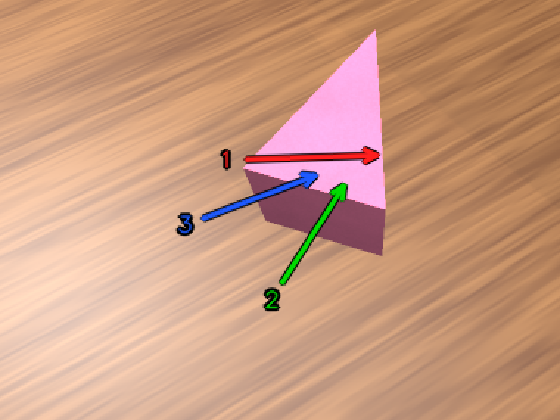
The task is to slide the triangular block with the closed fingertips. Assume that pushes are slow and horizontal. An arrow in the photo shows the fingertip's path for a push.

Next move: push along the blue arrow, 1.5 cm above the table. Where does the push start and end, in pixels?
From [203, 218] to [314, 175]

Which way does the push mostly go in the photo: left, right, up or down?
right

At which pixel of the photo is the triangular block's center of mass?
[339, 161]

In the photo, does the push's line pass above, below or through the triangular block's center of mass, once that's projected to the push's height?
Through it

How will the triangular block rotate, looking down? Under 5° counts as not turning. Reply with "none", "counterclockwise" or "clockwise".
none
